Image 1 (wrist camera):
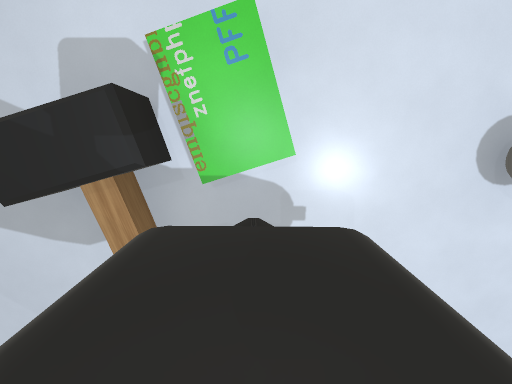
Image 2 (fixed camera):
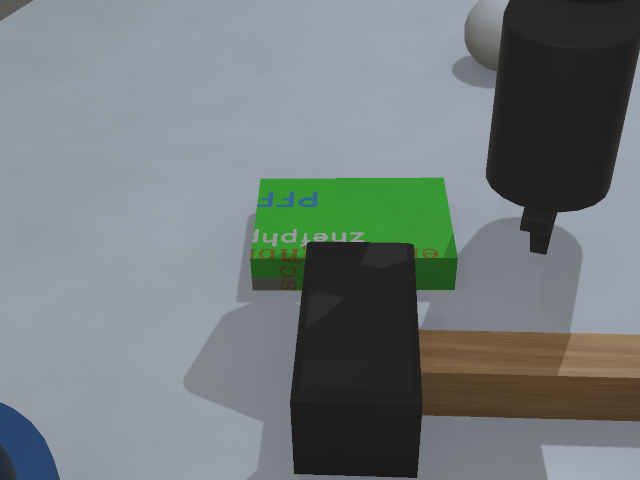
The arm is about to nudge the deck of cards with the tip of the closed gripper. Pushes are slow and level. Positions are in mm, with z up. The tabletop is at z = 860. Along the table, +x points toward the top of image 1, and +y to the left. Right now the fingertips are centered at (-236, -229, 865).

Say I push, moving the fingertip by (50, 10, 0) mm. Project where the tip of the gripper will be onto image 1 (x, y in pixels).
(238, 152)

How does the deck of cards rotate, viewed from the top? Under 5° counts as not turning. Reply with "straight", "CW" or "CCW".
straight

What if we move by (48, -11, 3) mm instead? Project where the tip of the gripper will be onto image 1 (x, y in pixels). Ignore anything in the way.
(269, 156)

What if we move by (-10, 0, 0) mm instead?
(253, 234)

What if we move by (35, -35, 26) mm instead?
(315, 182)

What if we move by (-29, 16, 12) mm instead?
(230, 266)
